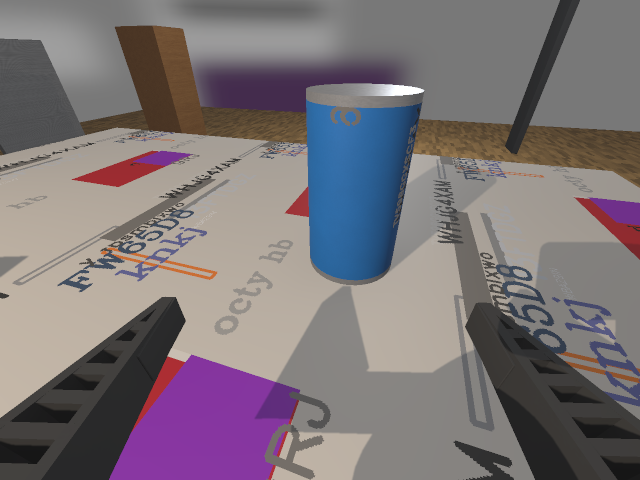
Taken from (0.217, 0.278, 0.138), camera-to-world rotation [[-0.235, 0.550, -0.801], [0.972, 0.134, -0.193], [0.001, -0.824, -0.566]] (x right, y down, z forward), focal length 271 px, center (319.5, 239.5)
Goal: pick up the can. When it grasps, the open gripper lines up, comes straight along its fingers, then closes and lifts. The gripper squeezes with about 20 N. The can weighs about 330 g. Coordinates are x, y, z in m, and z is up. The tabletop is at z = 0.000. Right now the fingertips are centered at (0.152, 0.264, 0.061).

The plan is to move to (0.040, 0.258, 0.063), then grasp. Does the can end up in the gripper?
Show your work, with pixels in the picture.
Open fingertips: (276, 184) and (428, 186)
Their height above the table: 0.063 m
Way in: clear.
The fingers overlap it by 0.033 m from their tips.
Width at the pads: 0.065 m
Once gripped, the pads press on it head-on.
Weight: about 330 g
Center of mass: (355, 188)
The pads can hold that.
Answer: Yes

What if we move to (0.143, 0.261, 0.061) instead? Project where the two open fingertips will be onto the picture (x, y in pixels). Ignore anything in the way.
(189, 290) and (456, 295)

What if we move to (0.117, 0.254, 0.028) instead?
(224, 297) and (417, 300)

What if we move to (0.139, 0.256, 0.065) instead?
(182, 273) and (443, 278)

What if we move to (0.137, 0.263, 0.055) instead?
(205, 290) and (454, 295)

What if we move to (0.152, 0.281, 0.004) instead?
(247, 397) and (471, 402)

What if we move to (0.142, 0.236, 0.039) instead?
(156, 314) and (383, 318)
